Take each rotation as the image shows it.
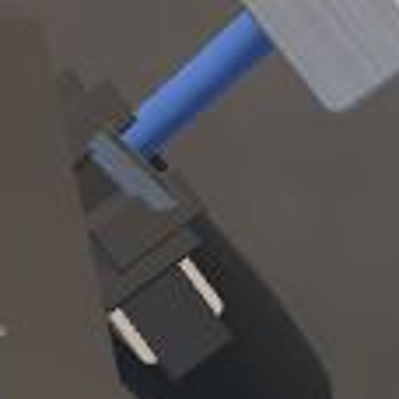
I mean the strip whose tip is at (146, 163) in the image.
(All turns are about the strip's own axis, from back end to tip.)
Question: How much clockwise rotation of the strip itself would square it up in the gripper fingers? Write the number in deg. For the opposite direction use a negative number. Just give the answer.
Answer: 9
